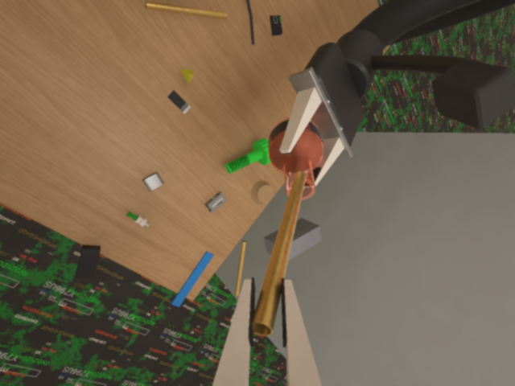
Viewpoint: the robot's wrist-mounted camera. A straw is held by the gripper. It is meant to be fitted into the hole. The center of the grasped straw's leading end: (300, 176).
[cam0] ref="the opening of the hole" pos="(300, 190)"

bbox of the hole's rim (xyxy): [289, 182, 311, 197]
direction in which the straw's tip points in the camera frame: [0.26, -0.52, 0.81]
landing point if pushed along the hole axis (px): (300, 175)
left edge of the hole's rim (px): (289, 191)
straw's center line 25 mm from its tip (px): (296, 193)

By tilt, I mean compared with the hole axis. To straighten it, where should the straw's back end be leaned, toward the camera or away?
It should be leaned away from the camera.

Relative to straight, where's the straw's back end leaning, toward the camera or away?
It's leaning toward the camera.

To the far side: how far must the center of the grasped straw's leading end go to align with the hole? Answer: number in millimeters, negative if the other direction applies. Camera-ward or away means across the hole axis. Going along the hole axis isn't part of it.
+16.3

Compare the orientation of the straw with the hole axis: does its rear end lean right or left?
left
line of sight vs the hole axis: 44°
